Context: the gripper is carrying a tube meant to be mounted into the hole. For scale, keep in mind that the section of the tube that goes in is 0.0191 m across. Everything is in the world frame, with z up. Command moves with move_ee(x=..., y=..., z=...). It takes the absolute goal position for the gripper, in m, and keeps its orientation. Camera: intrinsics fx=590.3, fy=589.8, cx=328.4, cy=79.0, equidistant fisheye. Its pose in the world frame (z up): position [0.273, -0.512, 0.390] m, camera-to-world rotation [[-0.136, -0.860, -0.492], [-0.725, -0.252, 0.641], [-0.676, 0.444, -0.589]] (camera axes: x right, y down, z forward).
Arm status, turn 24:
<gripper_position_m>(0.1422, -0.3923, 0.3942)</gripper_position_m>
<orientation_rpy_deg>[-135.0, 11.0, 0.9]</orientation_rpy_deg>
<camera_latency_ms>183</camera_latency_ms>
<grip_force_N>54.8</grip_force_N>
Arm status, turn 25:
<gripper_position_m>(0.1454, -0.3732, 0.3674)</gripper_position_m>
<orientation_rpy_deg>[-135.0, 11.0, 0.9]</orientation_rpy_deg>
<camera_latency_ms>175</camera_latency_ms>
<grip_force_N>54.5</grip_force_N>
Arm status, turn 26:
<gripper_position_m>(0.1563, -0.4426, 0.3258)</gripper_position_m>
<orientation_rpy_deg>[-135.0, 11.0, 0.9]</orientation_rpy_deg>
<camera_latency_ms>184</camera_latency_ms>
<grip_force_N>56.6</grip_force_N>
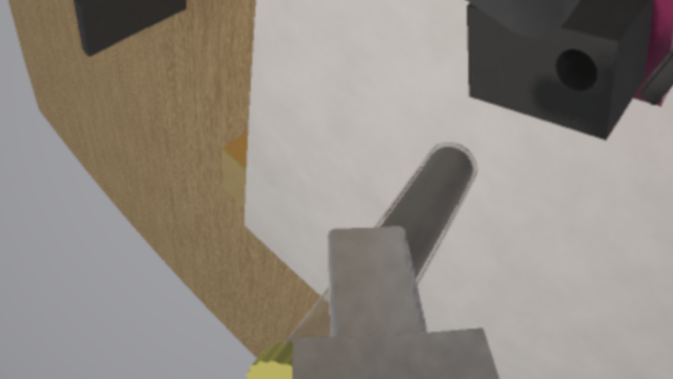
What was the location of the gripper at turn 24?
(0.1422, -0.3923, 0.3942)
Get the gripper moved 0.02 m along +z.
move_ee(x=0.1563, y=-0.4426, z=0.3458)
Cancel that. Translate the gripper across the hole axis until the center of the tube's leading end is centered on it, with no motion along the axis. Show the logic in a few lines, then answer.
Now at (0.1563, -0.4426, 0.3258)
Move by (0.0024, -0.0136, 0.0000)
x: 0.1563 + 0.0024 = 0.1587
y: -0.4426 - 0.0136 = -0.4562
z: 0.3258 + 0.0000 = 0.3258
Answer: move_ee(x=0.1587, y=-0.4562, z=0.3258)
